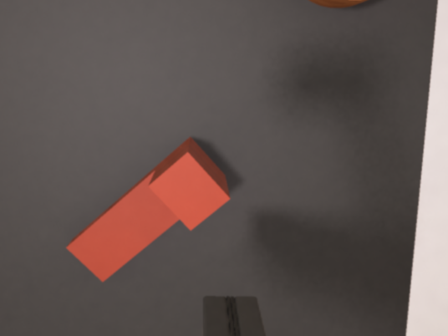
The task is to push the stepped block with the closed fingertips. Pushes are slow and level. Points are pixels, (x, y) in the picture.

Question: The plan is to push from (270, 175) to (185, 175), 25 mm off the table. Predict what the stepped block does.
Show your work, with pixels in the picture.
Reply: In the picture, it goes mostly left.
The center of mass is at (161, 201). Projected to the push's height, it's at (158, 209).
The push's line passes above the center of mass.
Pushing left, above the center of mass, turns it counterclockwise.
Answer: It slides, and turns counterclockwise by about 10° (seen from above).
